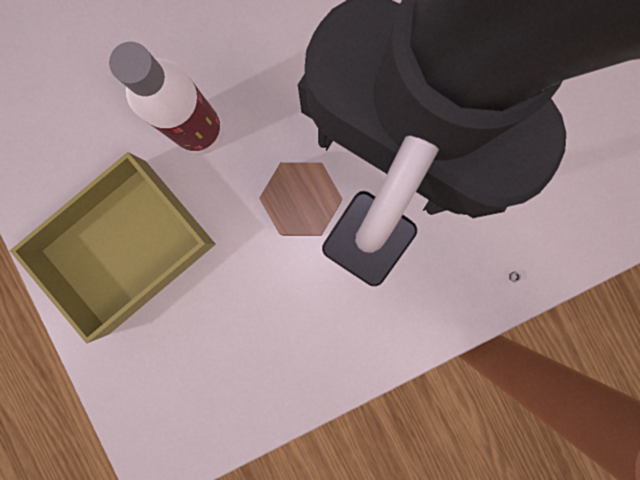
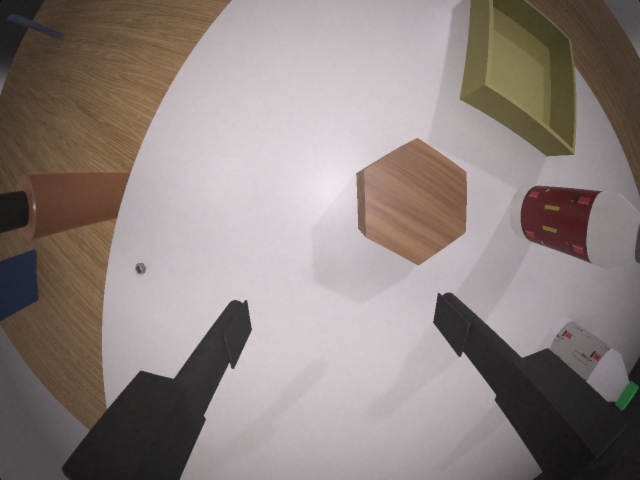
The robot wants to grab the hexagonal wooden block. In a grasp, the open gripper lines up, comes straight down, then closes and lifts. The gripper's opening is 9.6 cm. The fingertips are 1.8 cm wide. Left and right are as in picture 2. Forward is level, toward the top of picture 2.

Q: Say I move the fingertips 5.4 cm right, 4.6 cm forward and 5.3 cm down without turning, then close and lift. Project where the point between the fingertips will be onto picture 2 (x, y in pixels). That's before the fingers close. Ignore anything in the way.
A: (417, 212)

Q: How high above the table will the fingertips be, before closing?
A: 1.5 cm

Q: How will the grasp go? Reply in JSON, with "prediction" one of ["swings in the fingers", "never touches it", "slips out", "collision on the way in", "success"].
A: {"prediction": "success"}
